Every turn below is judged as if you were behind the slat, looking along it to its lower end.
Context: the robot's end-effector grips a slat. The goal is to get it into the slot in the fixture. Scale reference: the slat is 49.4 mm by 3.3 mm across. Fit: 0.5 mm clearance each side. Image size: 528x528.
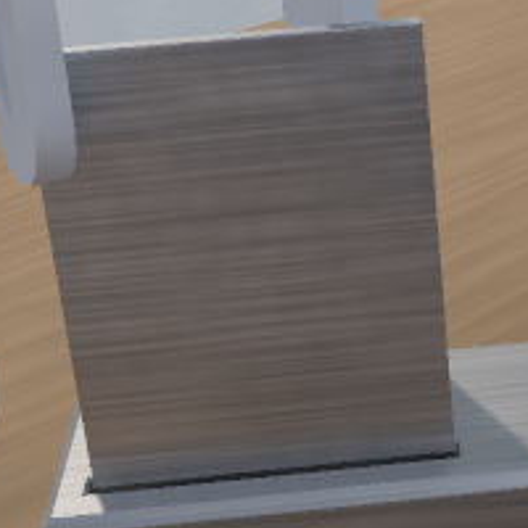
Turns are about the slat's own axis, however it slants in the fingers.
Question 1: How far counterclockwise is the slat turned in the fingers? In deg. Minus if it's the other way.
-26.7
